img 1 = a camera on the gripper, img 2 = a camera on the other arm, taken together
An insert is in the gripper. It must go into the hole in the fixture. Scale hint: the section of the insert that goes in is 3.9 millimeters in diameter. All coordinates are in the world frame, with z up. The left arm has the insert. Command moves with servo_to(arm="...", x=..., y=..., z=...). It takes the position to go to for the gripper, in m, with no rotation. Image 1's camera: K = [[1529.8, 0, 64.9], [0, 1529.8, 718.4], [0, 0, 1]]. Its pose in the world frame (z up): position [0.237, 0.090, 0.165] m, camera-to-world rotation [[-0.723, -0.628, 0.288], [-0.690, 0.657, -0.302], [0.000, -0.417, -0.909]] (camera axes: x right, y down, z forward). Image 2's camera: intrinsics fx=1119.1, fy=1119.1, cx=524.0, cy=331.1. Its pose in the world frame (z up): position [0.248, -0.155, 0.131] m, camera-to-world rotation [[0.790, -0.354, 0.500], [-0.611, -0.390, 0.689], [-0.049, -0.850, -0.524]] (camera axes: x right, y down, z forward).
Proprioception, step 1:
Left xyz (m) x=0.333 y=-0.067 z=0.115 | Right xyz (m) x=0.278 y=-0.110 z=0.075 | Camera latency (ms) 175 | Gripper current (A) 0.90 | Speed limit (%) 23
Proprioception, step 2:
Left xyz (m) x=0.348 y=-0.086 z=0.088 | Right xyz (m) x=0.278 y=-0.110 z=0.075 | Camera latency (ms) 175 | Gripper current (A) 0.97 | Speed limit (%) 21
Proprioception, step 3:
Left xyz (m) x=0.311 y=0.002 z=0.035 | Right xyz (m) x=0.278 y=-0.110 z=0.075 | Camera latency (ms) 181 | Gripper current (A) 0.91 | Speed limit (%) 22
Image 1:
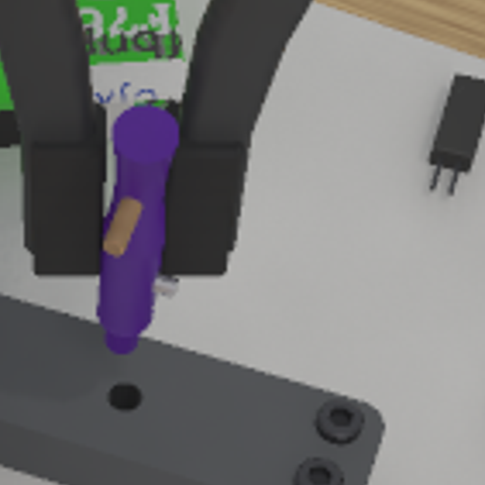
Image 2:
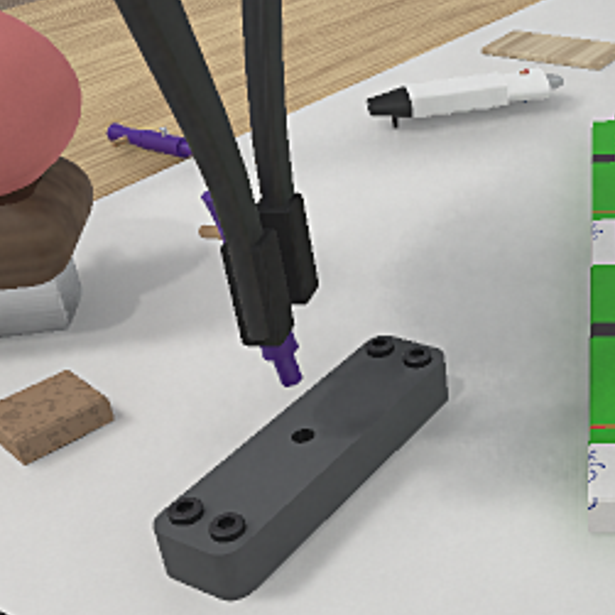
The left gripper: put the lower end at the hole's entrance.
servo_to(arm="left", x=0.311, y=0.001, z=0.023)
